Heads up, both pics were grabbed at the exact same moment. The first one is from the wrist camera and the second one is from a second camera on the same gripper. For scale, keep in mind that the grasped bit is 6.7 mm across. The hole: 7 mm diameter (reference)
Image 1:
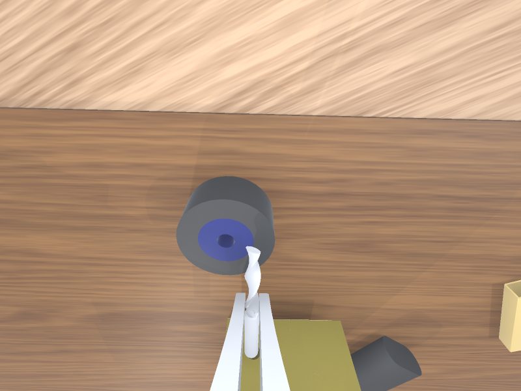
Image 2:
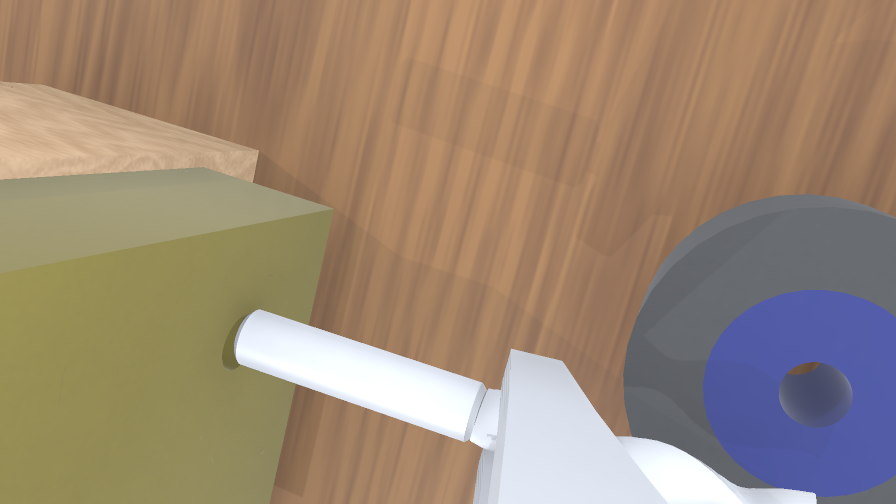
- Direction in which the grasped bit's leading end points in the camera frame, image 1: [-0.02, 0.89, 0.45]
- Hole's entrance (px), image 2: (240,342)
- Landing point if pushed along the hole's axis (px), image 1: (251,352)
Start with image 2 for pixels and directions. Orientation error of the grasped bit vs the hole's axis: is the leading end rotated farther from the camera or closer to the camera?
Closer
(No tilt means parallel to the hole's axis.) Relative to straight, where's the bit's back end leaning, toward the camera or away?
It's leaning away from the camera.
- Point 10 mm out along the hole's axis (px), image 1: (254,341)
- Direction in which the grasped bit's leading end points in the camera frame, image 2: [-0.94, -0.28, 0.19]
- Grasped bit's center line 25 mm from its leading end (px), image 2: (445,402)
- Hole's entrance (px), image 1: (253,352)
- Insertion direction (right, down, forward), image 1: [-0.02, 0.85, 0.52]
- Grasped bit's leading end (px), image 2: (246,335)
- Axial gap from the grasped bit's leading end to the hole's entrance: 0.7 mm
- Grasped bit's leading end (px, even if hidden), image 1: (251,351)
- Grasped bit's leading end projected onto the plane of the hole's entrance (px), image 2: (240,333)
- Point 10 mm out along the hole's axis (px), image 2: (313,370)
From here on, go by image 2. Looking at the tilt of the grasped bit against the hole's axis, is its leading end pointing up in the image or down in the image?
Down
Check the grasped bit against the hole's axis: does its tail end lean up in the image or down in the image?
Up
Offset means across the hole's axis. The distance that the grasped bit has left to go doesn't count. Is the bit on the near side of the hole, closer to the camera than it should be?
Yes
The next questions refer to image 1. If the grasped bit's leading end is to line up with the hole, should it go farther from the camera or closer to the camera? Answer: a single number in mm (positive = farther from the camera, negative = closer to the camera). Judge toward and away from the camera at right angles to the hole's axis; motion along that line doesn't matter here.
+0.2
